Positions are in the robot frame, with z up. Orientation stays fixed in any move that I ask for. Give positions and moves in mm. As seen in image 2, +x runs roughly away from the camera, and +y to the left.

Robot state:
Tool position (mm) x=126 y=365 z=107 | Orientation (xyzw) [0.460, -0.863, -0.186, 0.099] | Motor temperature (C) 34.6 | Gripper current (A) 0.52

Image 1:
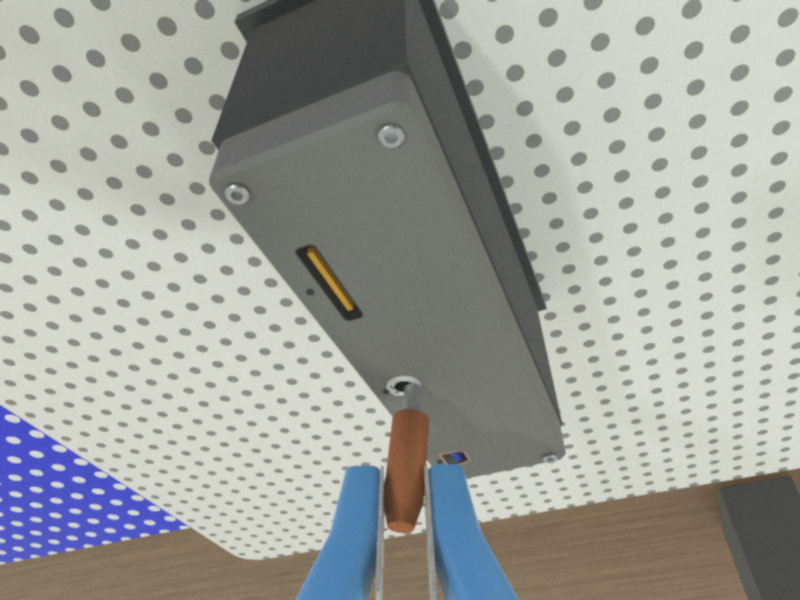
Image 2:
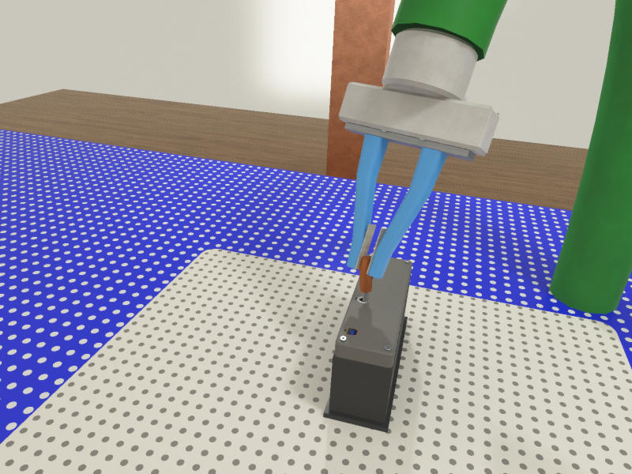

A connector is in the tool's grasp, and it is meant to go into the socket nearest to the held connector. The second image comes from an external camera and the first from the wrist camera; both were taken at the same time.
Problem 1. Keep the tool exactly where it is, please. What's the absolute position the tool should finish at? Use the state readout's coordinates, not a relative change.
x=126 y=365 z=107
